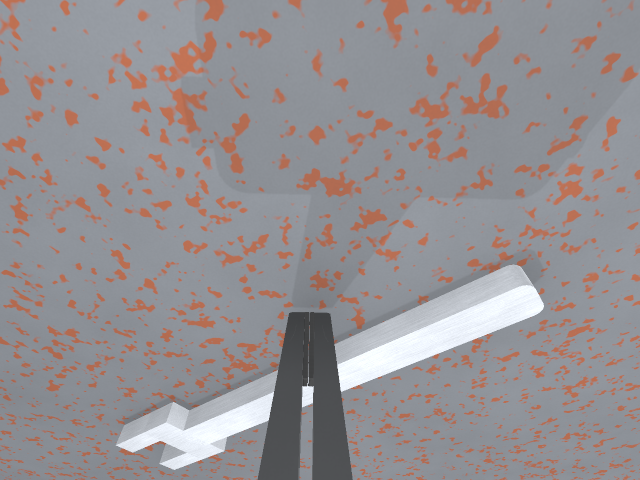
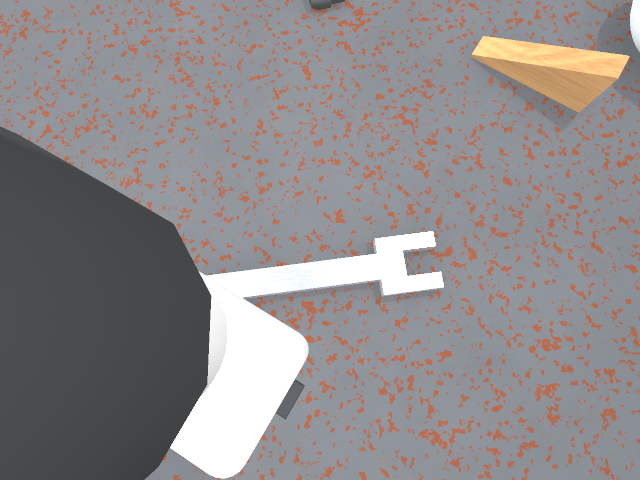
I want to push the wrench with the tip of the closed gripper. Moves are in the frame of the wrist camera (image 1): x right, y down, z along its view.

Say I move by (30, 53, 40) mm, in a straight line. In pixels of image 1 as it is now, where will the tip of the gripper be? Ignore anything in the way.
(366, 396)

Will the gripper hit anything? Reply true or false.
true

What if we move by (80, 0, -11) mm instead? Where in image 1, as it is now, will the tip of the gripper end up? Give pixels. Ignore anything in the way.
(505, 321)
